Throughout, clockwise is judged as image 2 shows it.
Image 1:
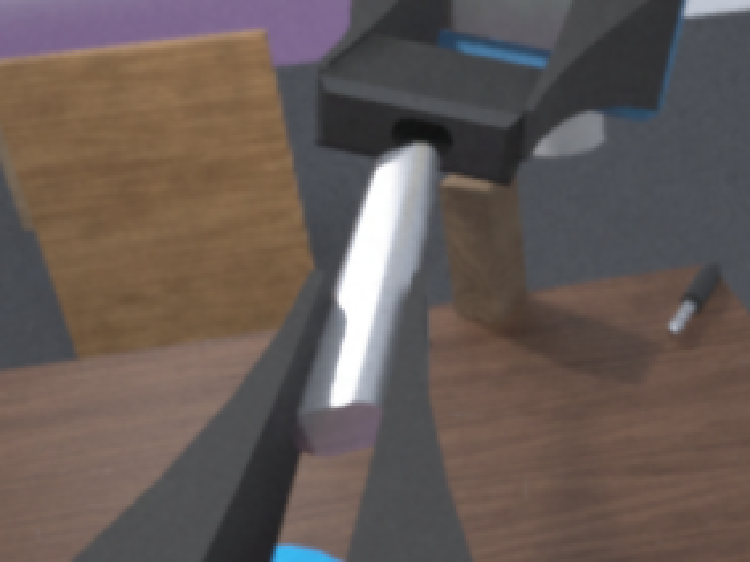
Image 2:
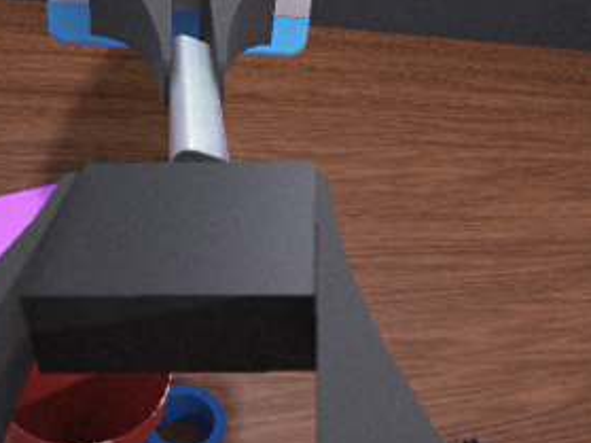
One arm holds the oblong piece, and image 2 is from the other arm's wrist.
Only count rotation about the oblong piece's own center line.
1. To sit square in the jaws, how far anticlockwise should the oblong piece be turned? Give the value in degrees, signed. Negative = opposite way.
19

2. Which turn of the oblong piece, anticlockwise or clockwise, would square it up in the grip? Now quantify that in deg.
19° anticlockwise
